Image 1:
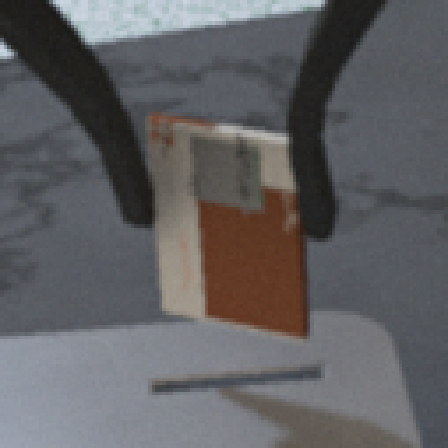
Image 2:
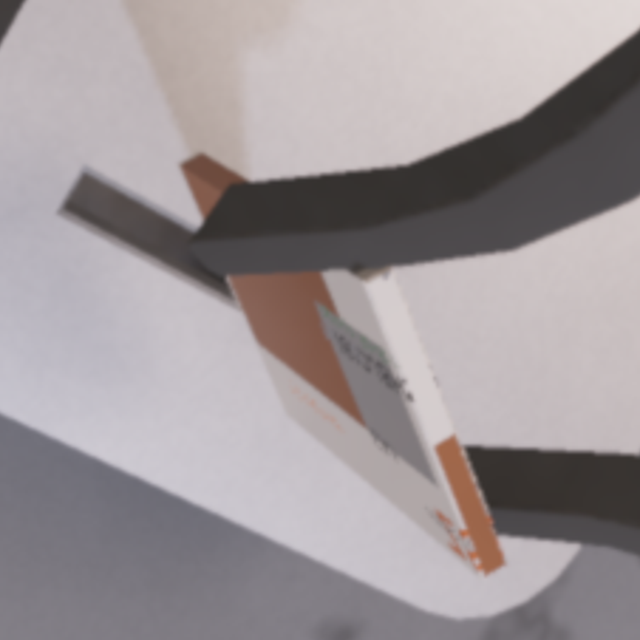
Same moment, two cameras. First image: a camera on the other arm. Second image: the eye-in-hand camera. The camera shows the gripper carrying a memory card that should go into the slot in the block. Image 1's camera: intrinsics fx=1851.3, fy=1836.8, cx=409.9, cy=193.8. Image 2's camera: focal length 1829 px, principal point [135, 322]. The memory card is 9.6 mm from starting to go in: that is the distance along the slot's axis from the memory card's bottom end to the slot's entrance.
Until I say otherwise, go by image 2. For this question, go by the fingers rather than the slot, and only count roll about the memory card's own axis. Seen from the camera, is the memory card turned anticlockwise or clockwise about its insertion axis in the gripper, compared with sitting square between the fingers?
Clockwise

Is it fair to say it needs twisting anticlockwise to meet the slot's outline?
Yes

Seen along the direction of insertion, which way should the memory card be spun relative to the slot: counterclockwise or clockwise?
It should be spun counterclockwise.

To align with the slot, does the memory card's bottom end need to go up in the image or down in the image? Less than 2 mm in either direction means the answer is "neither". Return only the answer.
neither
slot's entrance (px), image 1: [238, 378]
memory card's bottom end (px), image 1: [236, 324]
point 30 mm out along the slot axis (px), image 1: [226, 200]
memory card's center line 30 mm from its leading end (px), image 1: [223, 140]
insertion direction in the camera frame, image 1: [0.02, 0.90, 0.43]
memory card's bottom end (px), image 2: [243, 286]
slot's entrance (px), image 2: [198, 258]
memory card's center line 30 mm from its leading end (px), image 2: [425, 419]
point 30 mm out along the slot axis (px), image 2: [358, 376]
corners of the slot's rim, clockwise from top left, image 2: [86, 172], [323, 302], [302, 338], [64, 210]
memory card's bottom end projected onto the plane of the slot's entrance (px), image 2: [198, 253]
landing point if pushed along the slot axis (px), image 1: [240, 379]
